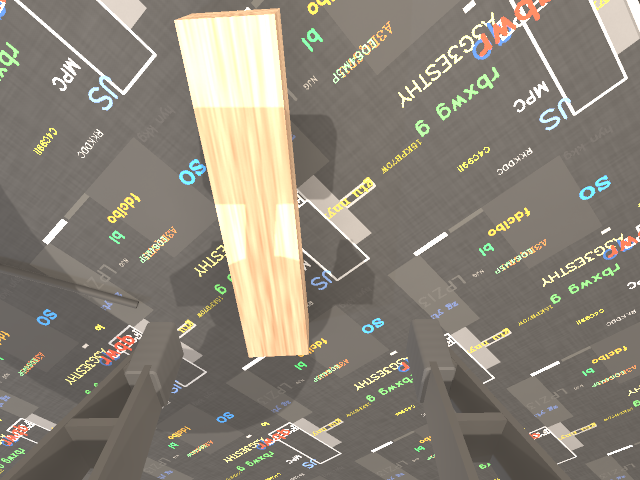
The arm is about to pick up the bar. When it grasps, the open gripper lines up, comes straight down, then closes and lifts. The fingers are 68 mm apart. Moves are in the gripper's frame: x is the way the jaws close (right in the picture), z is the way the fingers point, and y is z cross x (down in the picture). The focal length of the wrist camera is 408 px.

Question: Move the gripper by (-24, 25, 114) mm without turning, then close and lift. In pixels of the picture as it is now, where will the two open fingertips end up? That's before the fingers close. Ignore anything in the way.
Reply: (200, 217) and (320, 216)

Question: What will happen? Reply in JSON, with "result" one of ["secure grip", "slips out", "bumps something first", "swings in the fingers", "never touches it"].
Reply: {"result": "secure grip"}

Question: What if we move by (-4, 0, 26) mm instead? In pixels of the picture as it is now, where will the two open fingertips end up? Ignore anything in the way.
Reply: (188, 282) and (381, 280)

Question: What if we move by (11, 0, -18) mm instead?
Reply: (203, 389) and (462, 386)

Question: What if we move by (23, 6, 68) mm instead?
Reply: (276, 230) and (428, 229)
